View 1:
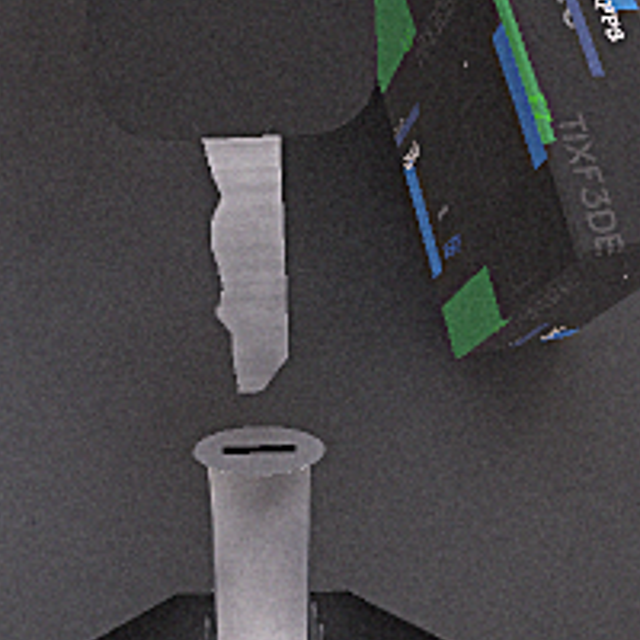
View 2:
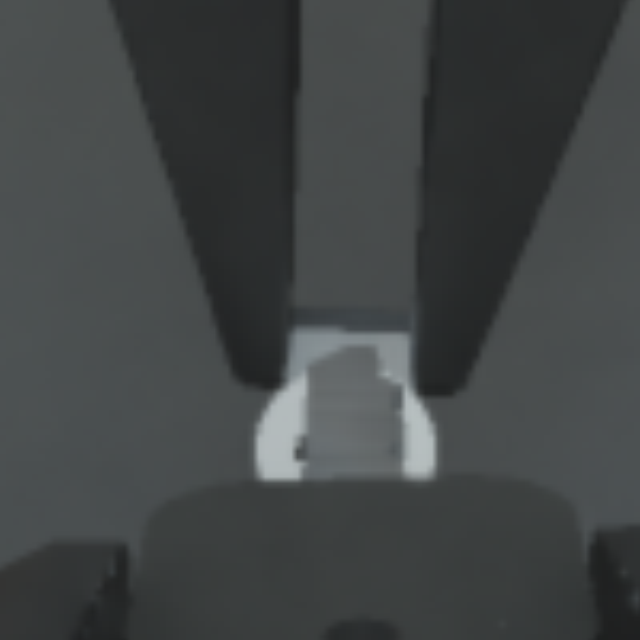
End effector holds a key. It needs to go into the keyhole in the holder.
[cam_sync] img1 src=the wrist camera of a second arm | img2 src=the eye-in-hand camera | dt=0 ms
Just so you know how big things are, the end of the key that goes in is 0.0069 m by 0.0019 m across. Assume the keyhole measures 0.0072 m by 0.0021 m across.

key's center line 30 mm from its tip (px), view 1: (232, 45)
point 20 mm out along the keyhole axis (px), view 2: (340, 550)
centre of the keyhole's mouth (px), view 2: (345, 450)
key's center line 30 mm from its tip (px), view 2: (361, 560)
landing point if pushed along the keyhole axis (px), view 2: (361, 321)
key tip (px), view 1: (250, 389)

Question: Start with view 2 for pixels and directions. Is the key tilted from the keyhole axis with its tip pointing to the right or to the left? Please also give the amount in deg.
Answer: left, 1°
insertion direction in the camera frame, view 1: [0.04, 0.94, 0.34]
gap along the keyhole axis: 9.6 mm

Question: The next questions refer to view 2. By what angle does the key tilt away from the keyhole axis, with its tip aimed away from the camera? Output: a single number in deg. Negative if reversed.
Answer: -5

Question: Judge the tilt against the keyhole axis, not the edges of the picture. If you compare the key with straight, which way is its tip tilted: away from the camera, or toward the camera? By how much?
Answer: Toward the camera, 5 degrees
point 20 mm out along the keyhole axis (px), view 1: (253, 250)

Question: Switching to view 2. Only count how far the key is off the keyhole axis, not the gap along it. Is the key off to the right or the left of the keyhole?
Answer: It's off to the right.

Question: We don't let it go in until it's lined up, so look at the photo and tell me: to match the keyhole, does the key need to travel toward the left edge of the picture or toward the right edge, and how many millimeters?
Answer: Toward the left edge, 0.7 mm

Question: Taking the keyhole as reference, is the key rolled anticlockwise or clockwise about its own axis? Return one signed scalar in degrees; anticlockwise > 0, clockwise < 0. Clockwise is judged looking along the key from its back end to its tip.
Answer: +4
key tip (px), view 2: (359, 359)
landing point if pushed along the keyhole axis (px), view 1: (252, 488)
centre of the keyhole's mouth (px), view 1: (259, 449)

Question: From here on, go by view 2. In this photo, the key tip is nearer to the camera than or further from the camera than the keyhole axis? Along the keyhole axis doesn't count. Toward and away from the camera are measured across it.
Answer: nearer

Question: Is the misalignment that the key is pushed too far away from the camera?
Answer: No

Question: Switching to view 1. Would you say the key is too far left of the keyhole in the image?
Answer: Yes

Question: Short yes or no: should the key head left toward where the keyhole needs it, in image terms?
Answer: No
